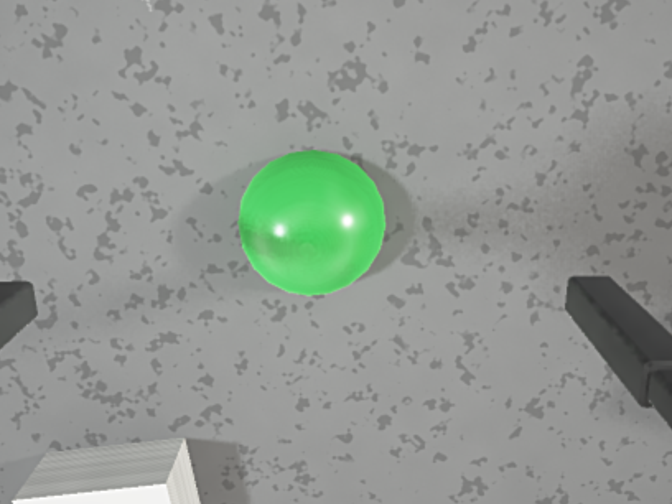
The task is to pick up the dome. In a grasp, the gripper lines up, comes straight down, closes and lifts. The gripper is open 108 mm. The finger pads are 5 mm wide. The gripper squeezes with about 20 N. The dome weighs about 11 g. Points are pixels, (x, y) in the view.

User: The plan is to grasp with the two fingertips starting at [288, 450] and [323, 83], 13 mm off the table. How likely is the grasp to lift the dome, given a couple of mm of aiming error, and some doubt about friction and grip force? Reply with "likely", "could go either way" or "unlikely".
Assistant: unlikely
